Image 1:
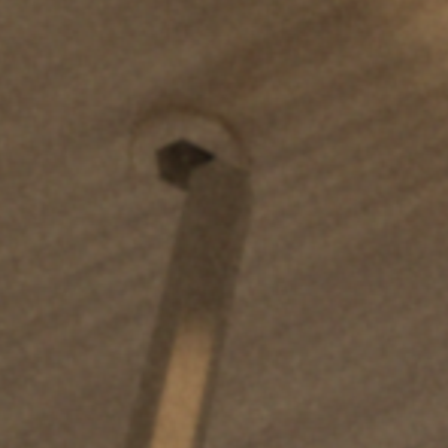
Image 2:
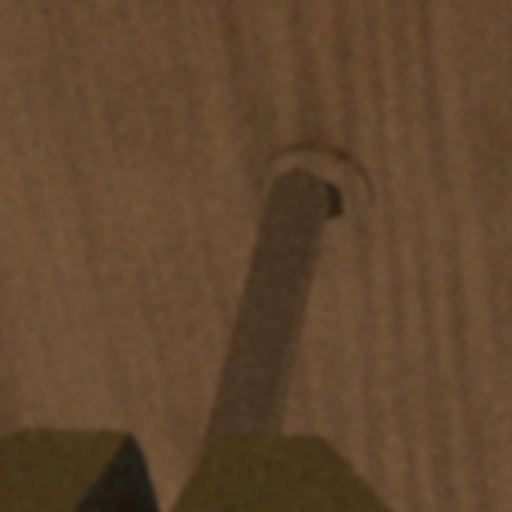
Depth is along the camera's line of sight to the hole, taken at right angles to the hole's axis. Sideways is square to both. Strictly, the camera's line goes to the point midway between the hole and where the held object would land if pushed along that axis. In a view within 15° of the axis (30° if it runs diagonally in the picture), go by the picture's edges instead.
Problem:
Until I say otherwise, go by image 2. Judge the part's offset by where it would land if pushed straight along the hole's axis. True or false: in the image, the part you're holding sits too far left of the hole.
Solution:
True

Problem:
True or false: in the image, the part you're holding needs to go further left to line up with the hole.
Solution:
False

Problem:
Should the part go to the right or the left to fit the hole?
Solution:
It should go to the right.

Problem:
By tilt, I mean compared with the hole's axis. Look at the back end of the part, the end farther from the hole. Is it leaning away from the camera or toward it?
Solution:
Toward it

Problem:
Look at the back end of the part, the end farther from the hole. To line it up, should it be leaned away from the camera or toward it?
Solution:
Away

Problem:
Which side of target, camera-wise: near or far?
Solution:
Near.

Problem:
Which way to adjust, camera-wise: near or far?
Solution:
Far.

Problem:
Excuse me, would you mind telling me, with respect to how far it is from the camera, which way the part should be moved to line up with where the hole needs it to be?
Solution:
Farther from the camera
